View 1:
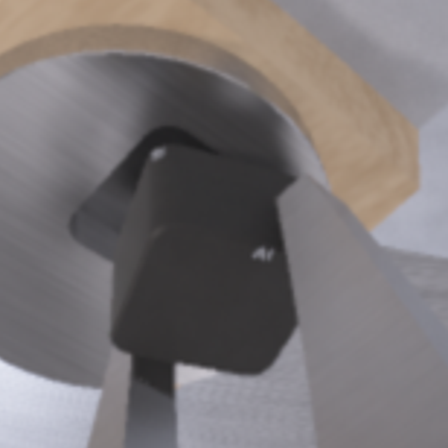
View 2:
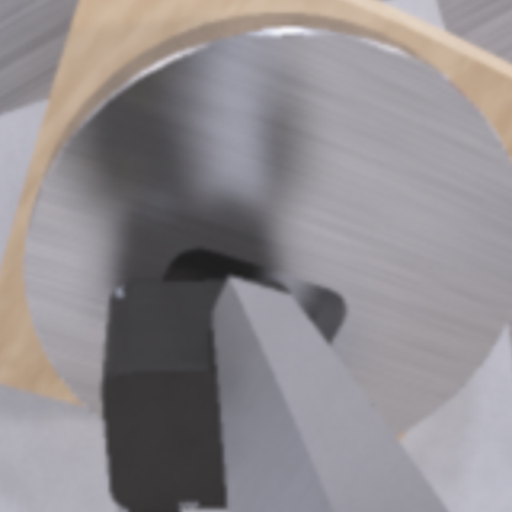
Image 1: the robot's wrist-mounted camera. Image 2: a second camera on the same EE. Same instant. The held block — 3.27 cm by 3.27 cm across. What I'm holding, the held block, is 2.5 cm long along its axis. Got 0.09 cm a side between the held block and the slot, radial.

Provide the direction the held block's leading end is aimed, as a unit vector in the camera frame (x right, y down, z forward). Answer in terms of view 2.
[0.06, -0.58, 0.81]

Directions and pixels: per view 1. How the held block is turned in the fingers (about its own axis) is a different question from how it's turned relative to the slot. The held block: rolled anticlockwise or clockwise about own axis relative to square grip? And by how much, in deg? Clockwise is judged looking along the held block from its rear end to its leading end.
anticlockwise, 21°

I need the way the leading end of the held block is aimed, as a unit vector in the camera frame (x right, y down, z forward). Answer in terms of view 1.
[0.01, -0.61, 0.80]

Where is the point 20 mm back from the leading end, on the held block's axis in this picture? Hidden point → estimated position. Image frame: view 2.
(205, 427)

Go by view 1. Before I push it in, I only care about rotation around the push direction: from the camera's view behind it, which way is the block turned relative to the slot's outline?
Counterclockwise

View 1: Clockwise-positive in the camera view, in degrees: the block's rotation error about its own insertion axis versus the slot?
-21°

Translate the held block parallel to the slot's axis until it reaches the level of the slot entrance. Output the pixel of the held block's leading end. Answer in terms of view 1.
(207, 221)

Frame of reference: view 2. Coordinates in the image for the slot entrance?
(233, 345)

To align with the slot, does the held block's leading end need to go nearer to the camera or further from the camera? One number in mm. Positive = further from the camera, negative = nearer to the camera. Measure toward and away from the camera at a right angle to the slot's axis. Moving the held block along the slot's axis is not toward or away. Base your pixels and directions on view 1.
-1.2

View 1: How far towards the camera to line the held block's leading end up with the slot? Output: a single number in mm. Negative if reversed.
1.2

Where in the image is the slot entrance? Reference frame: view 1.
(176, 219)

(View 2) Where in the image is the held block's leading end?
(200, 354)

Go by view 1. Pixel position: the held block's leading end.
(207, 223)

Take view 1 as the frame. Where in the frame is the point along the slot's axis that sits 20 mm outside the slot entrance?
(180, 288)

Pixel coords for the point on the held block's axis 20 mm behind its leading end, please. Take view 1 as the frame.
(215, 292)

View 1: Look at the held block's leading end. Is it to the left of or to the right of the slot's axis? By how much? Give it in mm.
right, 6.3 mm

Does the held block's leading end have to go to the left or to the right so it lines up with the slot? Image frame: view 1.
left

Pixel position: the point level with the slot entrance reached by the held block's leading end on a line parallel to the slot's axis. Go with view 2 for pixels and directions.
(200, 352)

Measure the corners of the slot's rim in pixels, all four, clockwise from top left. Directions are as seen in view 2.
(178, 240), (357, 297), (277, 432), (116, 388)
